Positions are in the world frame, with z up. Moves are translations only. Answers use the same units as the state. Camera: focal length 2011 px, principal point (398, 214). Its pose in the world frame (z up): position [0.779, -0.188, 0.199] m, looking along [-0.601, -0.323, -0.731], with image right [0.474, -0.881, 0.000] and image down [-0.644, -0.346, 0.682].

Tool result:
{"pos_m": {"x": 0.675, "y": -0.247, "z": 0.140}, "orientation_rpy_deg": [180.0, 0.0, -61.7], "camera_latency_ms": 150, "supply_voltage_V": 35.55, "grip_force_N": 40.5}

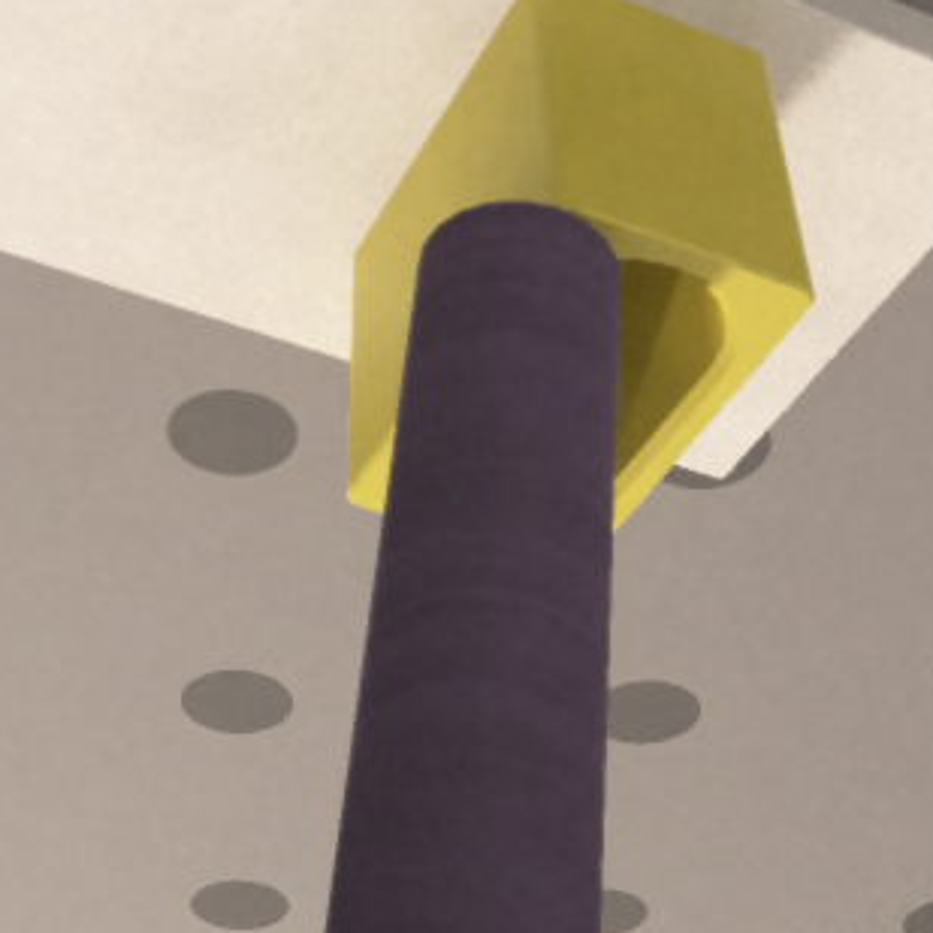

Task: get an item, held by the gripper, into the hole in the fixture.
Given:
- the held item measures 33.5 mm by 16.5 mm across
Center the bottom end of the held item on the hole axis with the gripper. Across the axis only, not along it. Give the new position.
{"x": 0.668, "y": -0.257, "z": 0.140}

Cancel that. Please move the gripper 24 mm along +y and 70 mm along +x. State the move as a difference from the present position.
{"x": 0.070, "y": 0.024, "z": 0.000}
